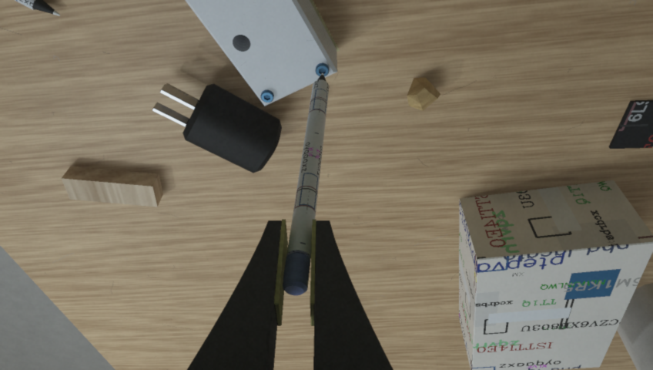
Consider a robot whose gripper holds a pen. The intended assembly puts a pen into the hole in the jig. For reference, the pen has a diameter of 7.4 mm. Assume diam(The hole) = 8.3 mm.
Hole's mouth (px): [241, 43]
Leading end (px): [322, 73]
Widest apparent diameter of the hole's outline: 19 px
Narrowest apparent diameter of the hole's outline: 16 px
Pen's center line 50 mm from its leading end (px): [313, 144]
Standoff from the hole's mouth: 7.4 mm
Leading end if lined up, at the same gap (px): [239, 51]
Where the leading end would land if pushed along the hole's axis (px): [322, 65]

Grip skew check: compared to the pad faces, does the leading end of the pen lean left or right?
Right

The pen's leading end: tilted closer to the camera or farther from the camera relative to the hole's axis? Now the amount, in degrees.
Closer, 2 degrees

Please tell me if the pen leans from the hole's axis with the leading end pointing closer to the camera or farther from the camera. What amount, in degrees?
Closer, 2 degrees

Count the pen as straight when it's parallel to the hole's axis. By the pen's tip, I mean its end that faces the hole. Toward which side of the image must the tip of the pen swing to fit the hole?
Left

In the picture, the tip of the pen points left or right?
right

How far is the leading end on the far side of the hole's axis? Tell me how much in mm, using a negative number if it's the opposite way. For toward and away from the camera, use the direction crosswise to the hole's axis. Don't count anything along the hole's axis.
4.0

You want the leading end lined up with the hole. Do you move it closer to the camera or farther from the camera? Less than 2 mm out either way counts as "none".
Closer
